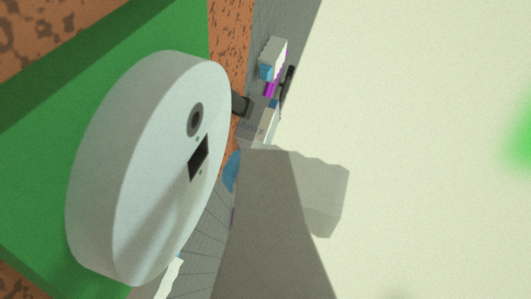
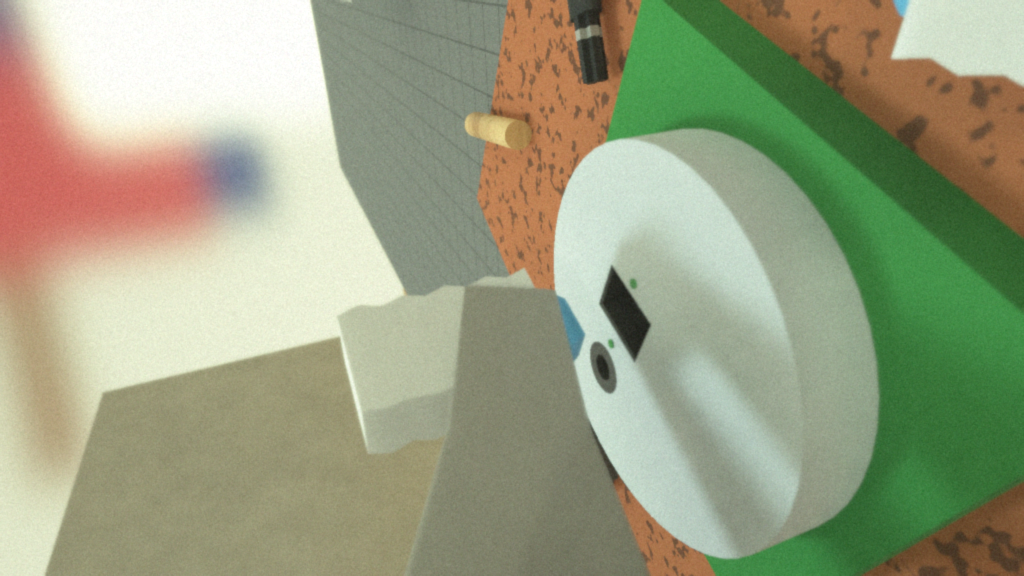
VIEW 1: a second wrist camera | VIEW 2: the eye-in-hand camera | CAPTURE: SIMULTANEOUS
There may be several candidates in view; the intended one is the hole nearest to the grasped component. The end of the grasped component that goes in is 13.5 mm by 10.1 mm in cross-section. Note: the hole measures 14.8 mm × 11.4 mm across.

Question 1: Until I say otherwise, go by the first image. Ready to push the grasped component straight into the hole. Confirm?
Yes. It's lined up and straight, so guide it straight in.
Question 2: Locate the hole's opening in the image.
(198, 157)
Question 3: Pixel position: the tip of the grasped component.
(226, 166)
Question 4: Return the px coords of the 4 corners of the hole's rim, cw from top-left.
(206, 133), (208, 153), (190, 181), (187, 162)
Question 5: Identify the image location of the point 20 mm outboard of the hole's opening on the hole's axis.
(249, 174)
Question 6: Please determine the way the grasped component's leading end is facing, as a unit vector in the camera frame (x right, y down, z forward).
[-0.94, -0.30, 0.15]
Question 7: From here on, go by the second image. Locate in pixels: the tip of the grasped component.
(572, 326)
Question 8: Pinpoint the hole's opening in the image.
(623, 313)
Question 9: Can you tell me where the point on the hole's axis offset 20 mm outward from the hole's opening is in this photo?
(530, 337)
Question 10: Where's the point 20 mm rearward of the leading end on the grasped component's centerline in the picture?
(473, 352)
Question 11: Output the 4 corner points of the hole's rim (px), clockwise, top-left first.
(612, 267), (649, 324), (634, 359), (600, 304)
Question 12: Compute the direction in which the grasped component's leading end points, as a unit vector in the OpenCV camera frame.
[0.93, -0.21, 0.31]
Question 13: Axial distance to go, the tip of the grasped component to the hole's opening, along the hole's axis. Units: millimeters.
11.2 mm
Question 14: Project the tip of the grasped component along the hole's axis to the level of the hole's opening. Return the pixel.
(623, 313)
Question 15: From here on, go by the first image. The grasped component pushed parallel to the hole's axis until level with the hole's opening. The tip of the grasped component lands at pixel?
(198, 157)
